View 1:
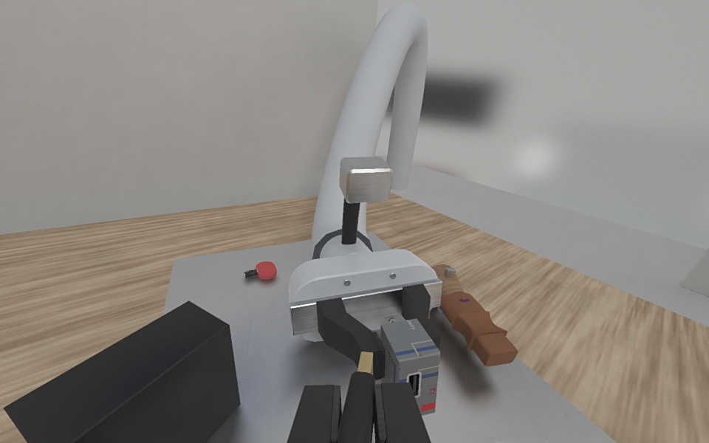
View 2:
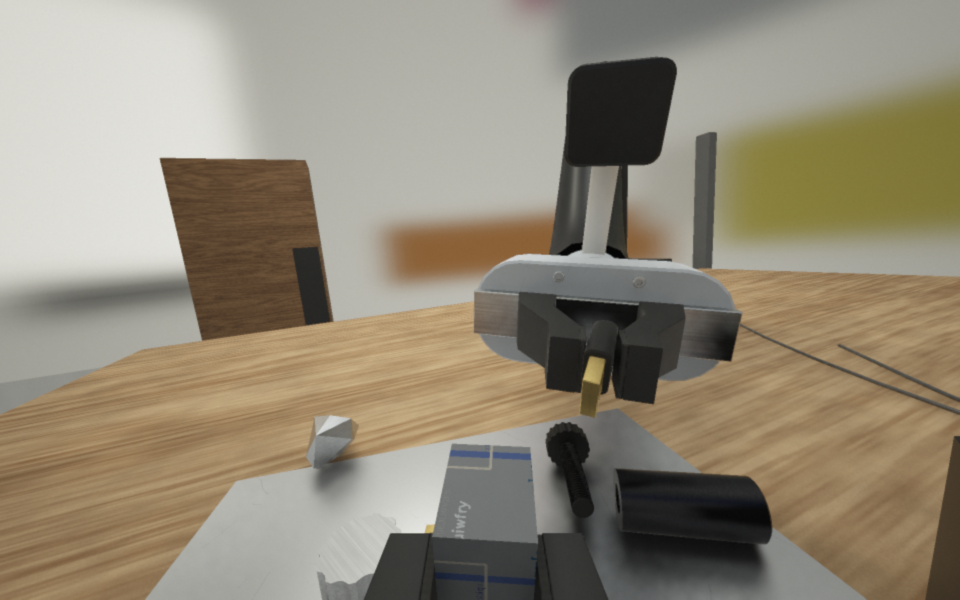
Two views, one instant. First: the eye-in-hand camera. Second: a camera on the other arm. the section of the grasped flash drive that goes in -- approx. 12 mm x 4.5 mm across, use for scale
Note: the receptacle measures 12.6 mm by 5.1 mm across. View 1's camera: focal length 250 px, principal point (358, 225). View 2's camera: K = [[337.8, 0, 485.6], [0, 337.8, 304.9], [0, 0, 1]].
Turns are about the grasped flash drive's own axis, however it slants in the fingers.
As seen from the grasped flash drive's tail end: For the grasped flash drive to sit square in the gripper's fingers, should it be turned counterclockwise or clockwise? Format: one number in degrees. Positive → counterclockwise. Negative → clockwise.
1
